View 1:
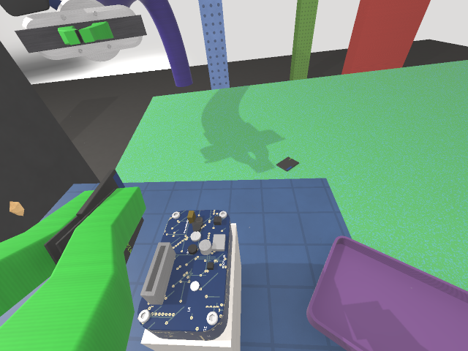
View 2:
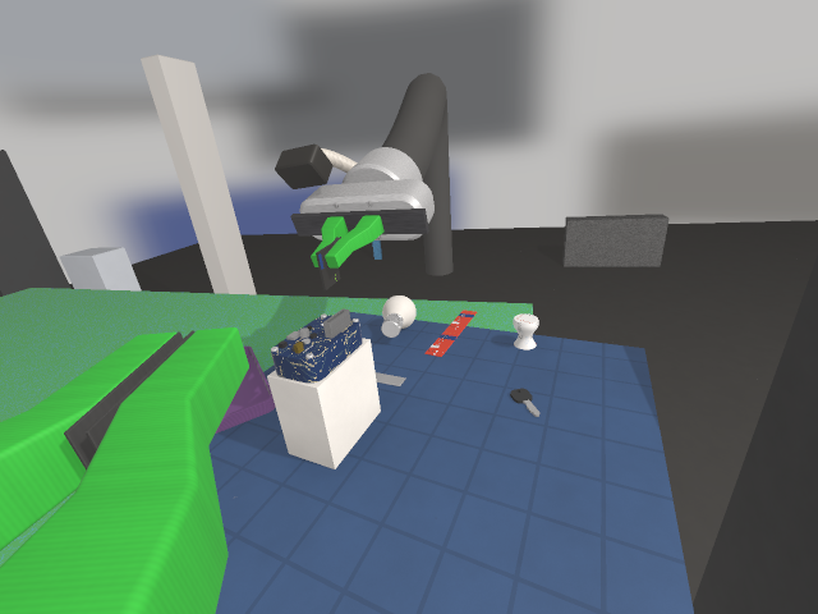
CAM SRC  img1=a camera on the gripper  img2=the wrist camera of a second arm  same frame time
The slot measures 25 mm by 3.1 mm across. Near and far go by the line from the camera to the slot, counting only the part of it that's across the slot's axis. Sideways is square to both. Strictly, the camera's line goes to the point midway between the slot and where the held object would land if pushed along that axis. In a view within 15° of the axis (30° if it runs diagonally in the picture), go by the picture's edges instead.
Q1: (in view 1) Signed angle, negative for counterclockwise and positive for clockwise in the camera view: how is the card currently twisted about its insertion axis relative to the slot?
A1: -5°
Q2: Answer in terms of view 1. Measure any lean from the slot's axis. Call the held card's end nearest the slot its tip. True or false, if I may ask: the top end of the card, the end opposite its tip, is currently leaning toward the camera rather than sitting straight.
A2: False
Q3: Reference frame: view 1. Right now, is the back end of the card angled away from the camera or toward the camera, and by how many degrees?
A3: Away from the camera, 4 degrees
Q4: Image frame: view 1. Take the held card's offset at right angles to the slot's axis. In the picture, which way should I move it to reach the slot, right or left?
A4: right
